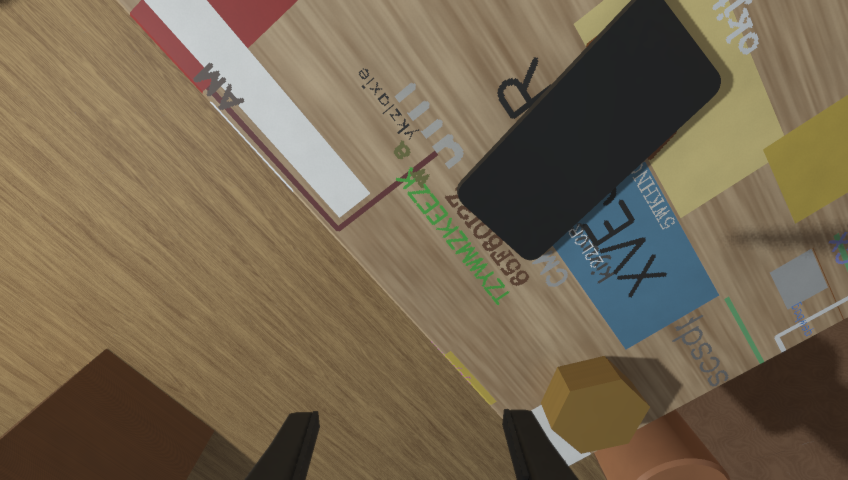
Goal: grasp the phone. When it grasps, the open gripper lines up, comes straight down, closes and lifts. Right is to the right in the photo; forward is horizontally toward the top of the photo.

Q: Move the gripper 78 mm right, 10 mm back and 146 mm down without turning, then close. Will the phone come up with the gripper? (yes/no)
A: no
